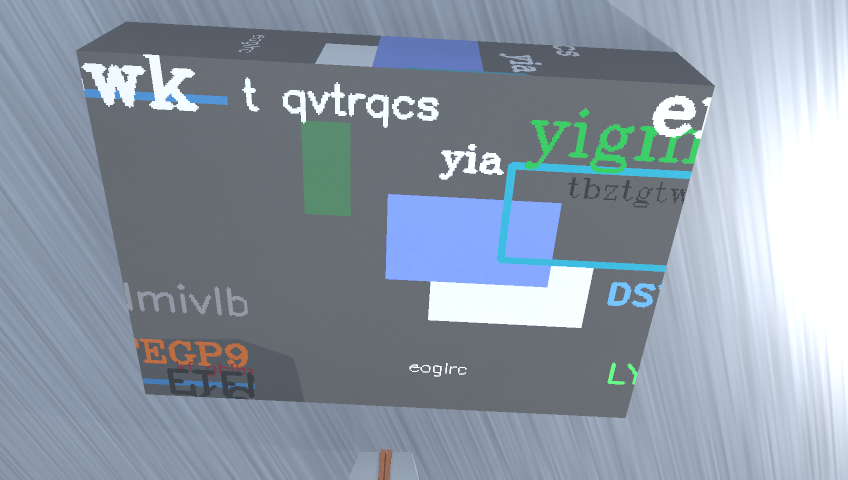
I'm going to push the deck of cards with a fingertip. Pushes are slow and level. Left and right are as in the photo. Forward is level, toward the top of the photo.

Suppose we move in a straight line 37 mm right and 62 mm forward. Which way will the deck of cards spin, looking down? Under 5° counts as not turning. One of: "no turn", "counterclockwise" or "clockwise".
counterclockwise

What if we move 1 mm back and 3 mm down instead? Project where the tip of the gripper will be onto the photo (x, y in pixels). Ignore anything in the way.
(388, 466)
